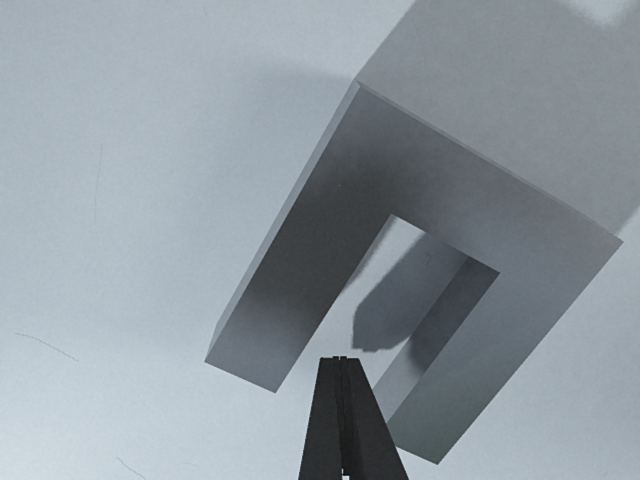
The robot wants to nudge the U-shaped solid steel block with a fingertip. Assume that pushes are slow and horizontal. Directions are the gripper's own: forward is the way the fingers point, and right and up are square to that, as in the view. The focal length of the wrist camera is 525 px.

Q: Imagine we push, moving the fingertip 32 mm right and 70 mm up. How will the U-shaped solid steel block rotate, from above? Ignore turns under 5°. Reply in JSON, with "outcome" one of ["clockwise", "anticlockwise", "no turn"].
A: {"outcome": "no turn"}

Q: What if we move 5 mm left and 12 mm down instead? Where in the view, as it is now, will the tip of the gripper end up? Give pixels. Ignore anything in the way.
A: (319, 407)

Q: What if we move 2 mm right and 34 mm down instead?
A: (338, 464)

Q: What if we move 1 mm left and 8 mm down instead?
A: (332, 398)

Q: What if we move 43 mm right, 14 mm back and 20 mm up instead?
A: (508, 350)
